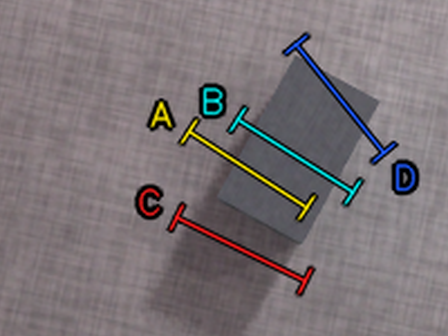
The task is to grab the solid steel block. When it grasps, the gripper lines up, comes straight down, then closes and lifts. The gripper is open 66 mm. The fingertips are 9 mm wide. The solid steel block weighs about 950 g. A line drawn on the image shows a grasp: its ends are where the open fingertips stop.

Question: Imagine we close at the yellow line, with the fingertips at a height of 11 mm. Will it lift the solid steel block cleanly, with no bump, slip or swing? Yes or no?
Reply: No
